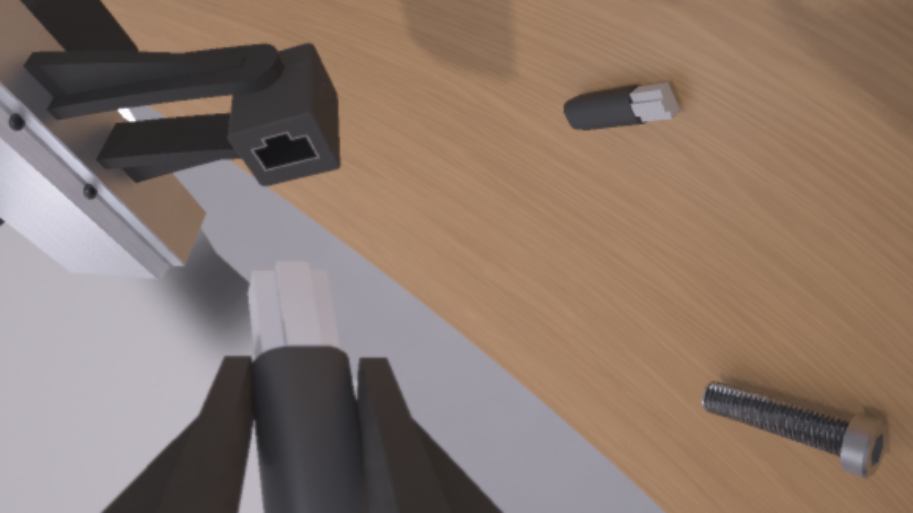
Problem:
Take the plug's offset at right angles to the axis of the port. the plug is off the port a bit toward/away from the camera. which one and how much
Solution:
toward, 14.5 mm
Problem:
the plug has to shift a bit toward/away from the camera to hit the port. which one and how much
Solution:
away, 14.5 mm
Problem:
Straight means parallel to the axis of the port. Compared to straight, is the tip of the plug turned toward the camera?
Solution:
No
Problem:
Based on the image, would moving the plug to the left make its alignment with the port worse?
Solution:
No
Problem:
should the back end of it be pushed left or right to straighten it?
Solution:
left
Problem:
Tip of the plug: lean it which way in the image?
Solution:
Right
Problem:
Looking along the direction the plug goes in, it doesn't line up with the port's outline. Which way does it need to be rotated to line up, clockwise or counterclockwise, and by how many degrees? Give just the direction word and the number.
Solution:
counterclockwise 32
